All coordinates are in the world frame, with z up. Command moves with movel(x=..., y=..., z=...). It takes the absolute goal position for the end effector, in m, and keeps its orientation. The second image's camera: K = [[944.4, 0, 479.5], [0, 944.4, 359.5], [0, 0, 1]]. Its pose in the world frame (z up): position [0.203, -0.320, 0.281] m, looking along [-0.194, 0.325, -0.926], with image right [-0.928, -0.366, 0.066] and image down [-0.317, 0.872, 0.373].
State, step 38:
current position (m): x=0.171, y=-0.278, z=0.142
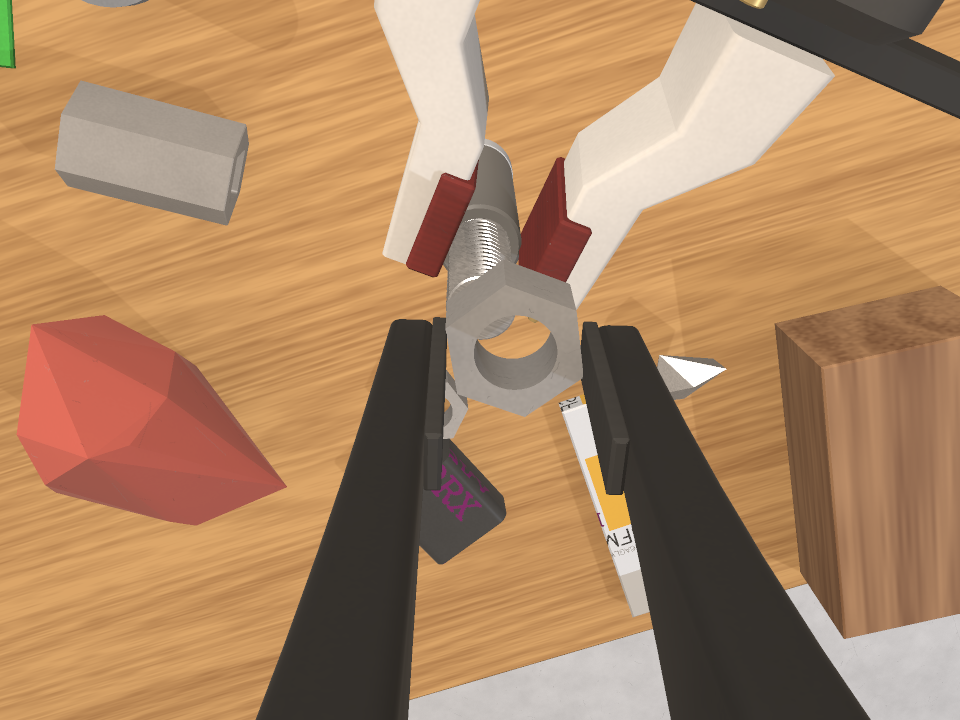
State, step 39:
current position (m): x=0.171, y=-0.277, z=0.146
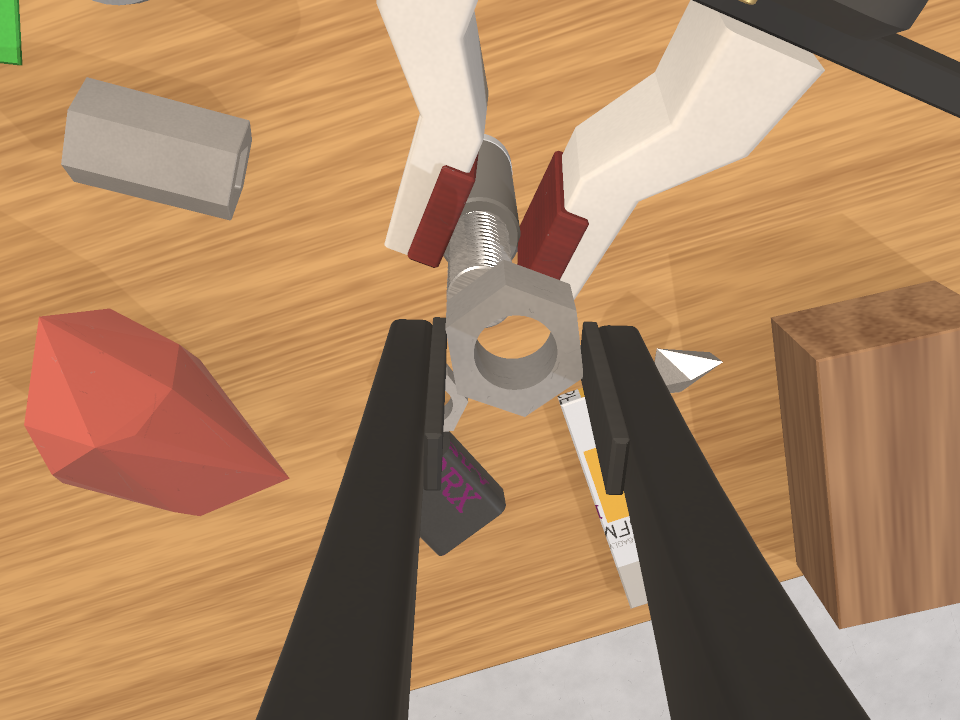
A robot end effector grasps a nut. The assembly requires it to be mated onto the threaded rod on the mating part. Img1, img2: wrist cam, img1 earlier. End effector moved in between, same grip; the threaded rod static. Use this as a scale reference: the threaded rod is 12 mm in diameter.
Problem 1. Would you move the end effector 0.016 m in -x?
movel(x=0.155, y=-0.277, z=0.146)

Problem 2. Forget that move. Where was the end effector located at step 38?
x=0.171, y=-0.278, z=0.142

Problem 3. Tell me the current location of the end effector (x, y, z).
x=0.171, y=-0.277, z=0.146
